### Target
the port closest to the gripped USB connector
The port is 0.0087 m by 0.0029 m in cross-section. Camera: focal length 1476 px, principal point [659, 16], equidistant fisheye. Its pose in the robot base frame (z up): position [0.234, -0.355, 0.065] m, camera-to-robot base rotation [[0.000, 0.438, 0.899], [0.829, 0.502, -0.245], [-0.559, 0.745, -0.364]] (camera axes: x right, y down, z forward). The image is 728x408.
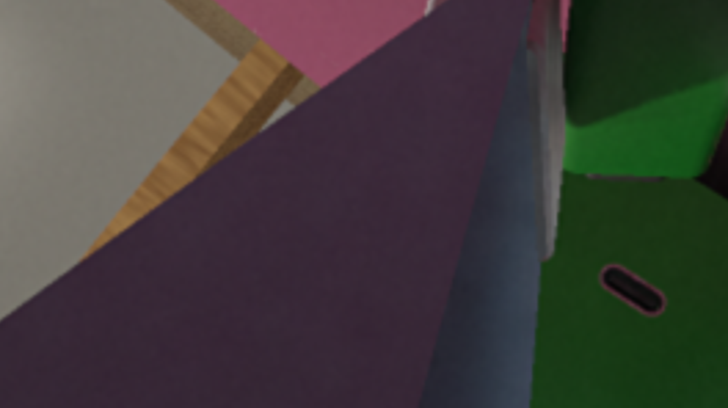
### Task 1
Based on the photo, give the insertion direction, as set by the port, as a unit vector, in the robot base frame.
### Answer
[1.00, 0.00, 0.00]
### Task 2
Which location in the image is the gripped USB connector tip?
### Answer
[625, 169]
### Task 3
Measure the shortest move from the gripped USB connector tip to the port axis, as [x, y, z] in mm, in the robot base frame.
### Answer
[0.0, -0.1, 0.0]
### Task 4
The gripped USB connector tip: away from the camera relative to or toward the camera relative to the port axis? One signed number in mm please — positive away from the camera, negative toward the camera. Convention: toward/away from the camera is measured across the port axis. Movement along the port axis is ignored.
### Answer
0
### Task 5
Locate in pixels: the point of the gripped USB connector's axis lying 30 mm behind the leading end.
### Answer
[659, 32]
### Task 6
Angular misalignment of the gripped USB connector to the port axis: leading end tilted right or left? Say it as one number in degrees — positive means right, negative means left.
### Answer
-6
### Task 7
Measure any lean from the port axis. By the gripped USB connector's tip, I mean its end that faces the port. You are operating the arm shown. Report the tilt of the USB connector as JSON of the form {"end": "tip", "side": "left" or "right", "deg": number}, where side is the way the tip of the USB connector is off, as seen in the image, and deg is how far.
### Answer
{"end": "tip", "side": "left", "deg": 6}
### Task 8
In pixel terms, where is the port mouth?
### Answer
[632, 290]
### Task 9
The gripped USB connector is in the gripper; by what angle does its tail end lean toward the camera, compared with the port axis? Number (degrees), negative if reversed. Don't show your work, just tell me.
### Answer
-1
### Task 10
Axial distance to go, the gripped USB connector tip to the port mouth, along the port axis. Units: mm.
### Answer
45 mm
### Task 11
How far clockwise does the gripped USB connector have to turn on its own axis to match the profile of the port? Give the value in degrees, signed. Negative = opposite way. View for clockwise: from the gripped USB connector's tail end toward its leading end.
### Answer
34
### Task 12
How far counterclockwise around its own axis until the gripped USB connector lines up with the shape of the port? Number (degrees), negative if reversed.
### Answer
-34
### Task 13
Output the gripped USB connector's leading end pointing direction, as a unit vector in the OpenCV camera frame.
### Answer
[-0.11, 0.46, 0.88]
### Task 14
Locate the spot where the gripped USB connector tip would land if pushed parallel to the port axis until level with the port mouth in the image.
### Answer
[633, 290]
